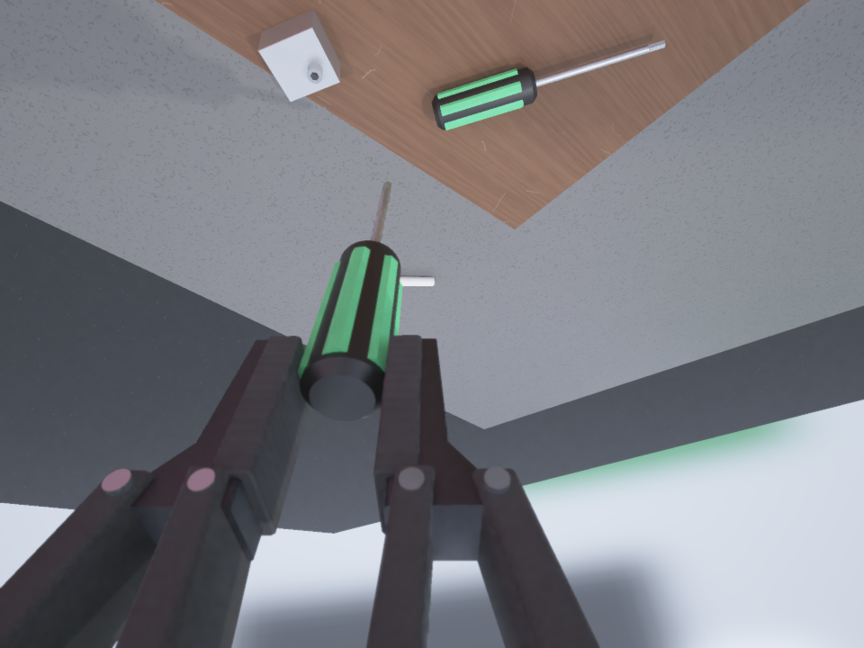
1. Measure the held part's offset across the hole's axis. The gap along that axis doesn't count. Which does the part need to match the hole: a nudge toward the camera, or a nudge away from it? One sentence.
It needs a nudge toward the camera.
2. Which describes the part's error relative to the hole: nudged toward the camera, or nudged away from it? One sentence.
It's nudged away from the camera.
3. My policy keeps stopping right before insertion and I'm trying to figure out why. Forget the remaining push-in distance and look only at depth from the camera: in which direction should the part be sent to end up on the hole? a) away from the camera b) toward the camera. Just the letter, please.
b
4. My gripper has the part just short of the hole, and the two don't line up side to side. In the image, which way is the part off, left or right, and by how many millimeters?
Right, 38 mm
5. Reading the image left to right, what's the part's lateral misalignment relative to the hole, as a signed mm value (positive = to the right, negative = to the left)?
+38 mm
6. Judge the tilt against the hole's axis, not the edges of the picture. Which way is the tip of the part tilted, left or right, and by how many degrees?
Right, 8 degrees
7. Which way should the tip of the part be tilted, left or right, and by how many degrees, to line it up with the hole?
Left, 8 degrees
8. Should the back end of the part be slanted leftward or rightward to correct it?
It should be slanted rightward.
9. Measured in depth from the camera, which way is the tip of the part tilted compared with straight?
Away from the camera
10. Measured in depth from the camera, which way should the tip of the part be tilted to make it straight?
Toward the camera
